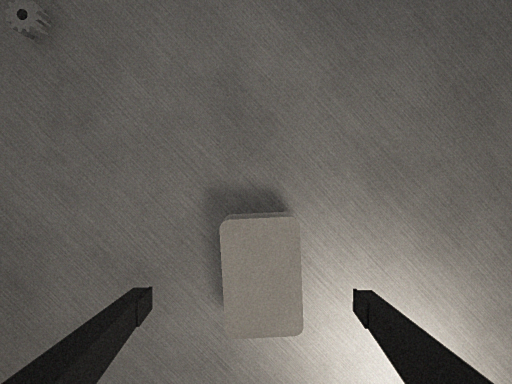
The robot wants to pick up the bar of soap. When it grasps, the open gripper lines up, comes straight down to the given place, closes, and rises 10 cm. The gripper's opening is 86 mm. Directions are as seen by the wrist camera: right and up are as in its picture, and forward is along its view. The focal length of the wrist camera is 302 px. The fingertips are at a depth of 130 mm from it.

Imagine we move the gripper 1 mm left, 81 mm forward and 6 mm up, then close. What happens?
It's held firmly, and lifts cleanly.

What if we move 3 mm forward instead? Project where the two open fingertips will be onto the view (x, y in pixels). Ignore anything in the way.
[154, 295] and [350, 297]
